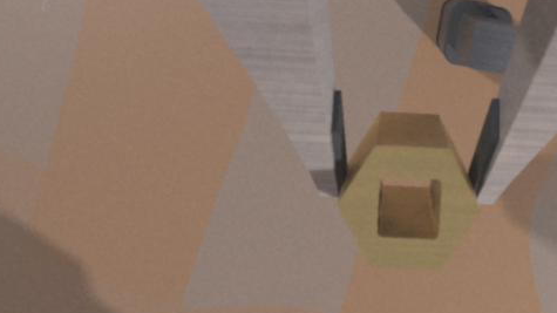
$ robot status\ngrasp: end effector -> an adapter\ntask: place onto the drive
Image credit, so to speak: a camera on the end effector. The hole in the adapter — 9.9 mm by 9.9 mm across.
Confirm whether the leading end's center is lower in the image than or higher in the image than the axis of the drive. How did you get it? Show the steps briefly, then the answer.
Leading end at x=407, y=162, drive at x=495, y=48
Gap along the axis ≈ 0.2 mm
Pushed straight on, it lands at x=407, y=162
Its miss has a component of 113.6 px toward the bottom of the picture
Scale that way ≈ 5.01 px/mm
Offset = 113.6 / 5.01 = 22.7 mm
Answer: Lower
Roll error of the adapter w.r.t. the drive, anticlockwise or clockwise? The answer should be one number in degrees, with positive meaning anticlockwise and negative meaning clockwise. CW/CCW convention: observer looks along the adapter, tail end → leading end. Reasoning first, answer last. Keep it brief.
Across its leading end, its midline runs from x=353, y=159 to x=461, y=164
Matched to the drive, that would run from x=353, y=153 to x=460, y=171
So it's rolled about 7° anticlockwise
Answer: +7
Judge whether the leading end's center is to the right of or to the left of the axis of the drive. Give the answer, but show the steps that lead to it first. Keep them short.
Leading end at x=407, y=162, drive at x=495, y=48
Gap along the axis ≈ 0.2 mm
Pushed straight on, it lands at x=407, y=162
Its miss has a component of 87.4 px to the left
Scale that way ≈ 5.04 px/mm
Offset = 87.4 / 5.04 = 17.3 mm
Answer: Left
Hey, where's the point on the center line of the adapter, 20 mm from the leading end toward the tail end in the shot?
x=408, y=184
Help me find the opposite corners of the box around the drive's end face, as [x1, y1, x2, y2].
[467, 19, 523, 76]
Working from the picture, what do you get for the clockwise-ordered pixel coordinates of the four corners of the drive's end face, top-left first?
x=476, y=19, x=523, y=28, x=514, y=76, x=467, y=67
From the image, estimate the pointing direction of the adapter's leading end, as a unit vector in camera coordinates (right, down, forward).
[-0.03, -0.21, 0.98]
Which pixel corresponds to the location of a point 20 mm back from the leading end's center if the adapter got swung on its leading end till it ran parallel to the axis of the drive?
x=408, y=184
